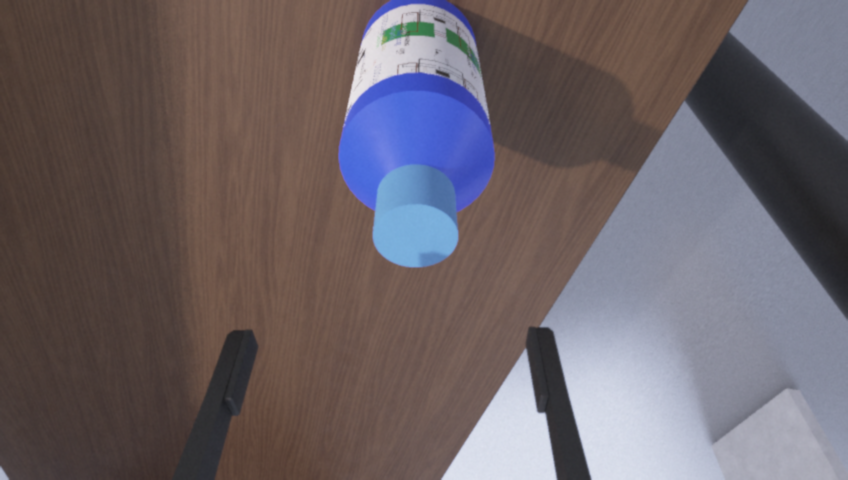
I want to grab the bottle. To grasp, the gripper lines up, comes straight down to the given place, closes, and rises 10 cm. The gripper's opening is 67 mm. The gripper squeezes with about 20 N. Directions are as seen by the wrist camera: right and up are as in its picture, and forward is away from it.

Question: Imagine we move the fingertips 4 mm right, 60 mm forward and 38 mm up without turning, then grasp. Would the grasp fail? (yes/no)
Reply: no
